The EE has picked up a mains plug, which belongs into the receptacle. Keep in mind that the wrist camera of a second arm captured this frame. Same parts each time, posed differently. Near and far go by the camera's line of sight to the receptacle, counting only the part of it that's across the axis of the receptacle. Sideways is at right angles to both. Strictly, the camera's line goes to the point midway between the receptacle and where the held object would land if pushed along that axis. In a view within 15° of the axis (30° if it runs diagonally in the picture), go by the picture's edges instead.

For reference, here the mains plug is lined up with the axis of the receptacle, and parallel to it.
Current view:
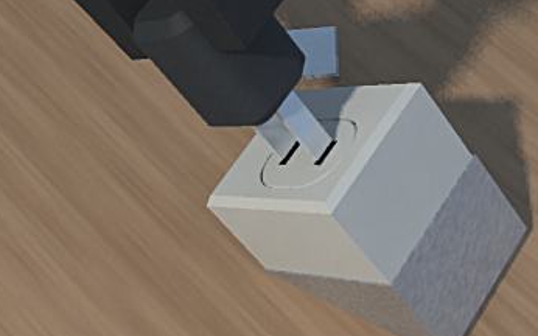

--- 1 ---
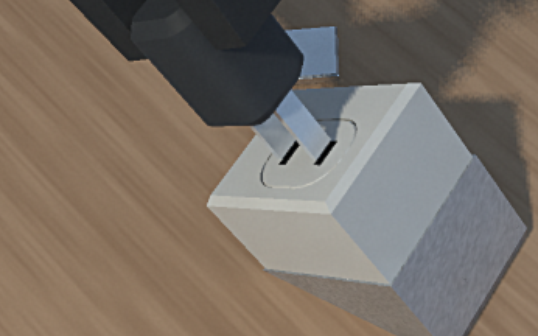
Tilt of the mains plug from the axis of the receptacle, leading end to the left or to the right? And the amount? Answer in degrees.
0 degrees

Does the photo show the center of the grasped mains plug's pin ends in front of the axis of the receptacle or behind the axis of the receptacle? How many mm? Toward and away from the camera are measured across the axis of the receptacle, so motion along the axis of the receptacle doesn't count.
In front, 0.6 mm
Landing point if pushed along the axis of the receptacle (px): (307, 154)
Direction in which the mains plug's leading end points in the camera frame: [0.52, 0.60, 0.61]

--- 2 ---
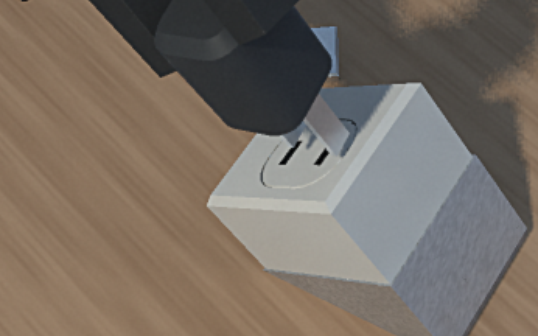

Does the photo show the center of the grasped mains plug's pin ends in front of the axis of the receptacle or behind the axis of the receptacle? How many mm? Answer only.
In front, 6.4 mm
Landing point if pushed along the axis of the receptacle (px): (328, 152)
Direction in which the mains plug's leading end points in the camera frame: [0.40, 0.44, 0.80]

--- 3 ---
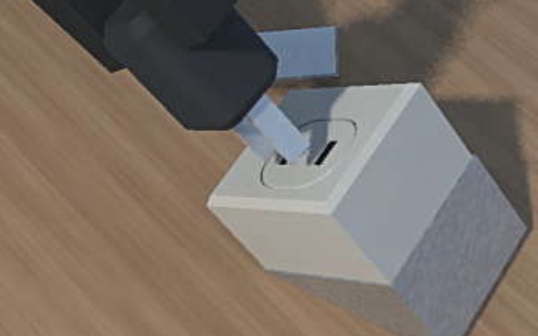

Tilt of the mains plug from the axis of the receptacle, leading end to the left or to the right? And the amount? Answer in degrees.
Right, 2 degrees

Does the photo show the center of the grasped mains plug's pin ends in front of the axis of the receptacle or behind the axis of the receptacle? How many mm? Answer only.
In front, 2.1 mm

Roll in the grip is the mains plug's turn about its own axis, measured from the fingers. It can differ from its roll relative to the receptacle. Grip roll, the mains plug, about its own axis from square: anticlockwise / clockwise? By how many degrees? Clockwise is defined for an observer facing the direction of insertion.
Clockwise, 7 degrees
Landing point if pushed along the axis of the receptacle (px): (297, 166)
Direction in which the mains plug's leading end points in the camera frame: [0.57, 0.61, 0.55]

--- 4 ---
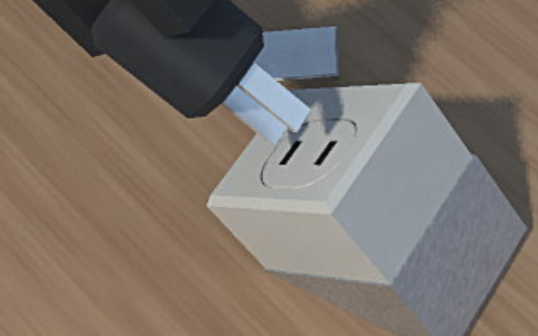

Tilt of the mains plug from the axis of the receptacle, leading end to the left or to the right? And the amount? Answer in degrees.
Right, 11 degrees

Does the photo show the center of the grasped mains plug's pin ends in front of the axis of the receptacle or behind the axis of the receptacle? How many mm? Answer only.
In front, 1.4 mm
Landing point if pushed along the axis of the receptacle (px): (312, 152)
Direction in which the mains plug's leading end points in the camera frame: [0.74, 0.58, 0.34]

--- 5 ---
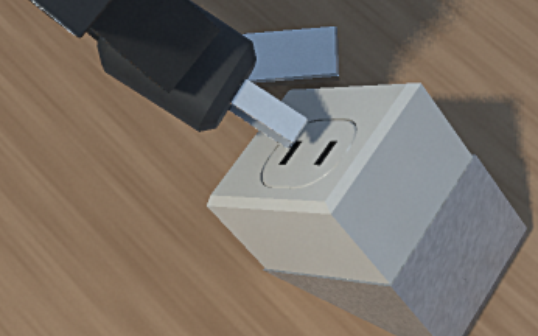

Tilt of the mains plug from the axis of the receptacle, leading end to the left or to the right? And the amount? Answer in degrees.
Right, 18 degrees

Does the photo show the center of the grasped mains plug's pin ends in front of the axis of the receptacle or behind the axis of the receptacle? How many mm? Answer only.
Behind, 2.3 mm

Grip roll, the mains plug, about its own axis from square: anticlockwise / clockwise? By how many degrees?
Anticlockwise, 8 degrees
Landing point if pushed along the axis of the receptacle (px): (307, 146)
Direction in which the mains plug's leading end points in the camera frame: [0.83, 0.52, 0.19]

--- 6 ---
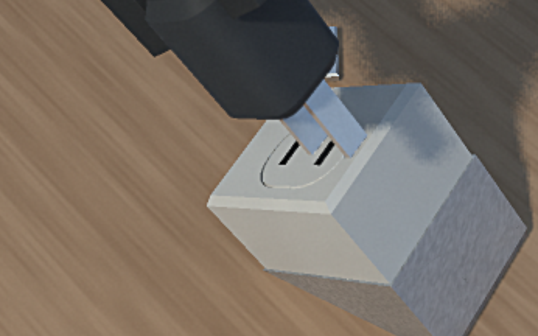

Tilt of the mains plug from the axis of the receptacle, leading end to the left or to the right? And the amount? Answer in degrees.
0 degrees

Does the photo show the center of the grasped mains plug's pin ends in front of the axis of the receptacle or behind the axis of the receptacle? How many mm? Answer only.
In front, 26.4 mm
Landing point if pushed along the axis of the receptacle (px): (365, 180)
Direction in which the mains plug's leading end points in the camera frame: [0.52, 0.60, 0.61]
